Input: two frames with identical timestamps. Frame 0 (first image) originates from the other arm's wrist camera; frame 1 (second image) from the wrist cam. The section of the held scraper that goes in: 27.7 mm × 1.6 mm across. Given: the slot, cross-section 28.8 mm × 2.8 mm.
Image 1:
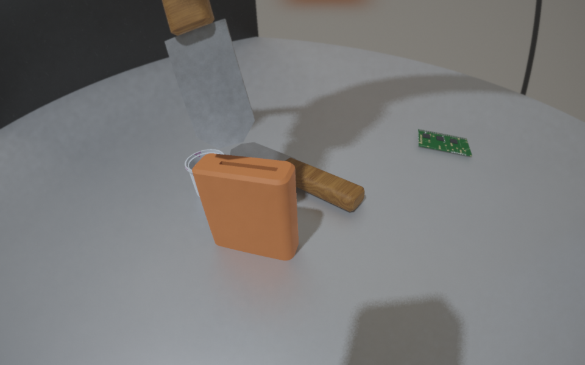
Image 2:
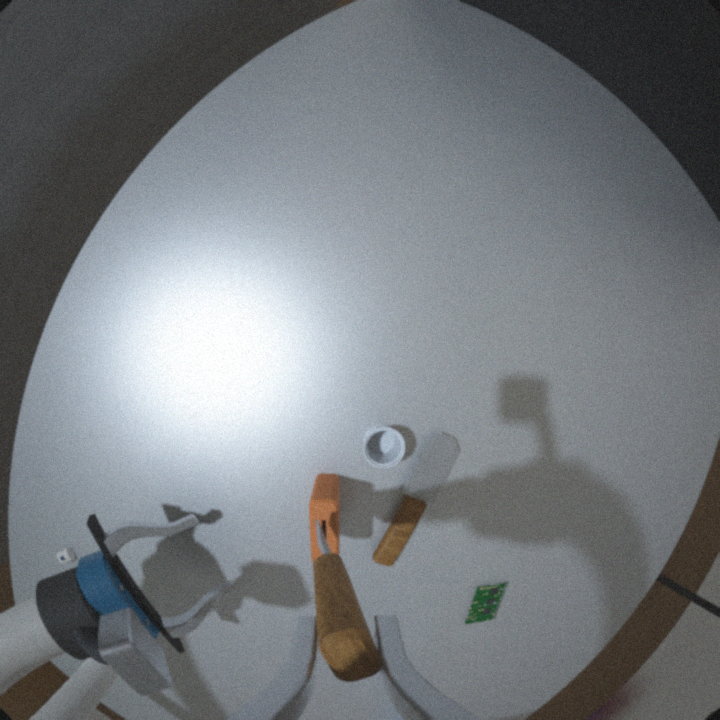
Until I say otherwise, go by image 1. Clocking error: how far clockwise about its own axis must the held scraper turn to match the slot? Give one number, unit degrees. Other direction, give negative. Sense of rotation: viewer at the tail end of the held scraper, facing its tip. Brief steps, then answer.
Across its tip, its midline runs from (218, 148) to (243, 141)
Matched to the slot, that would run from (219, 146) to (242, 143)
So it's rolled about 19° counterclockwise
Answer: 19

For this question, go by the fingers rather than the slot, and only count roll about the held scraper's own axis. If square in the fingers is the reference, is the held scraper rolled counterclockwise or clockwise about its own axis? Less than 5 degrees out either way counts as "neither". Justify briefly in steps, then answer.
Across its tip, its midline runs from (218, 148) to (243, 141)
Square in the fingers, that would run from (220, 146) to (242, 143)
So it's rolled about 19° counterclockwise
Answer: Counterclockwise

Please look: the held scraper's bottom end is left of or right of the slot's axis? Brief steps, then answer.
Tip at (230, 145), slot at (247, 165)
Gap along the axis ≈ 9.7 mm
Pushed straight in, it lands at (234, 163)
Its miss has a component of 12.5 px left
Scale that way ≈ 2.16 px/mm
Offset = 12.5 / 2.16 = 5.8 mm
Answer: Left

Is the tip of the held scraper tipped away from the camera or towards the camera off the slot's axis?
Towards

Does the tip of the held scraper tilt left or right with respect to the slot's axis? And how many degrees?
Right, 9 degrees

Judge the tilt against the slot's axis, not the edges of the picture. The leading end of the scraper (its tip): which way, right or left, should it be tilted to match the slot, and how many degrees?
Left, 9°

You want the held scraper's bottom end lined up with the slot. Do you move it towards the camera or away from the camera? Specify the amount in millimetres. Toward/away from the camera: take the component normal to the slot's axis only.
Towards, 4.4 mm

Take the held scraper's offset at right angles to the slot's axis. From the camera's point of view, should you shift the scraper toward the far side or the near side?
The near side
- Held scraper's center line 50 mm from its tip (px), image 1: (196, 37)
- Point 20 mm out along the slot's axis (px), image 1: (241, 126)
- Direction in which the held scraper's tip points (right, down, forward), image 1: [0.24, 0.87, 0.44]
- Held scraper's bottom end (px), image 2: (324, 537)
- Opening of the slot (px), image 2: (324, 539)
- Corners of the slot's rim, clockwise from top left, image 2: (321, 519), (326, 520), (327, 558), (322, 558)
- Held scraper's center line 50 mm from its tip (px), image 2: (330, 568)
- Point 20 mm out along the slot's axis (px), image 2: (322, 556)
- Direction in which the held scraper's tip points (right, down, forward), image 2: [-0.16, 0.28, 0.95]
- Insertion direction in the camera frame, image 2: [-0.05, 0.04, 1.00]
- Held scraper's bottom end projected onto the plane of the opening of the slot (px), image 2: (325, 530)

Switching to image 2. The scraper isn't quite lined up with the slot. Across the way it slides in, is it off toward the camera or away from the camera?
toward

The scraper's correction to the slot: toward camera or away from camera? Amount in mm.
Away from camera, 7.3 mm.
